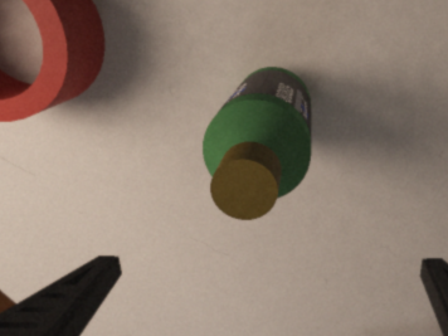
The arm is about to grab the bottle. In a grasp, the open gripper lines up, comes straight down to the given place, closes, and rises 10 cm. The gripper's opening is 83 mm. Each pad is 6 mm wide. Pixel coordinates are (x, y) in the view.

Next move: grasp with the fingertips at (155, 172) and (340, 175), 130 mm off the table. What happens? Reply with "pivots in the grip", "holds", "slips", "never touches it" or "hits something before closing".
holds
